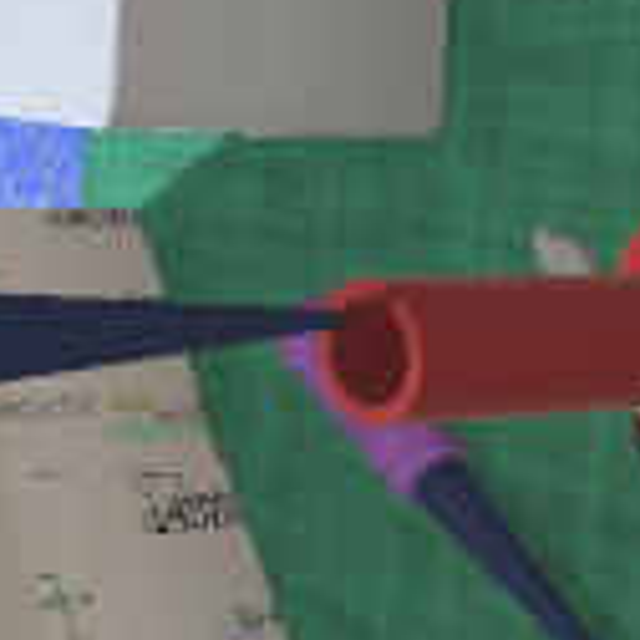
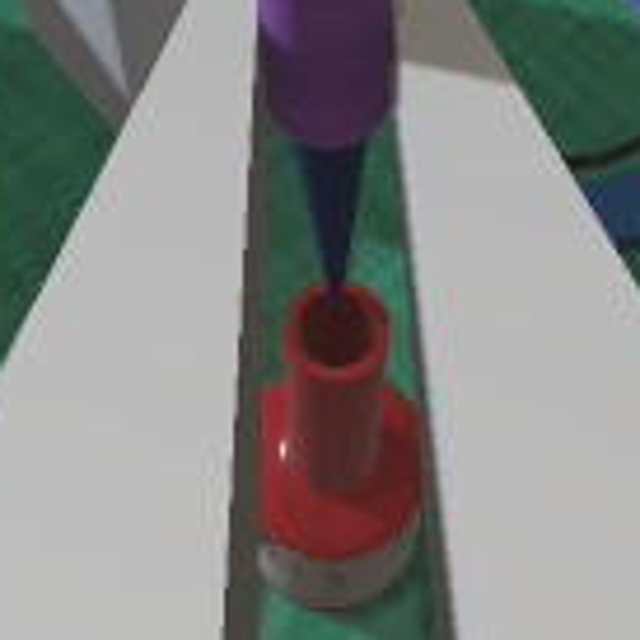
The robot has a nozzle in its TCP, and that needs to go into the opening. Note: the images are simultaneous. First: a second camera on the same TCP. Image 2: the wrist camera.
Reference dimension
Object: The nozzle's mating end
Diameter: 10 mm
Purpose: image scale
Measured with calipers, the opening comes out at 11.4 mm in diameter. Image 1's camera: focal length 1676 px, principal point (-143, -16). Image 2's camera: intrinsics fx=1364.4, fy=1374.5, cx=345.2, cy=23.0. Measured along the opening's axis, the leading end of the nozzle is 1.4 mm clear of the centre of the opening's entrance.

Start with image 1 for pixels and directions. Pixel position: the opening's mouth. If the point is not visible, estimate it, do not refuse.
(367, 351)

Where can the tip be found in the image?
(334, 319)

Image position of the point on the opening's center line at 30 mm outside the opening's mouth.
(127, 362)

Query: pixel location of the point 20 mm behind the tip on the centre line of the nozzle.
(177, 327)

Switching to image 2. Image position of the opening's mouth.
(336, 327)

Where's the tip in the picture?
(335, 293)

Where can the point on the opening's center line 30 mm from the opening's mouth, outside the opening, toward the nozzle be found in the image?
(338, 229)

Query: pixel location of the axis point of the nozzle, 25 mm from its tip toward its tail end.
(332, 210)

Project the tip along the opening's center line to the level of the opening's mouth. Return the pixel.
(335, 297)

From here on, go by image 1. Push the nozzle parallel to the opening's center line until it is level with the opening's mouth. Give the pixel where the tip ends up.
(344, 319)

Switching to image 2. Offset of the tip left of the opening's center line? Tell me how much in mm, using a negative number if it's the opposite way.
0.2

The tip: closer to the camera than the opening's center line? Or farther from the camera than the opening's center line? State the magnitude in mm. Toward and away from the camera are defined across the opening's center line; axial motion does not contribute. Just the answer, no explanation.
4.5 mm farther

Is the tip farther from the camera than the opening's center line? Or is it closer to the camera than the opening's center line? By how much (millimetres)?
4.5 mm farther
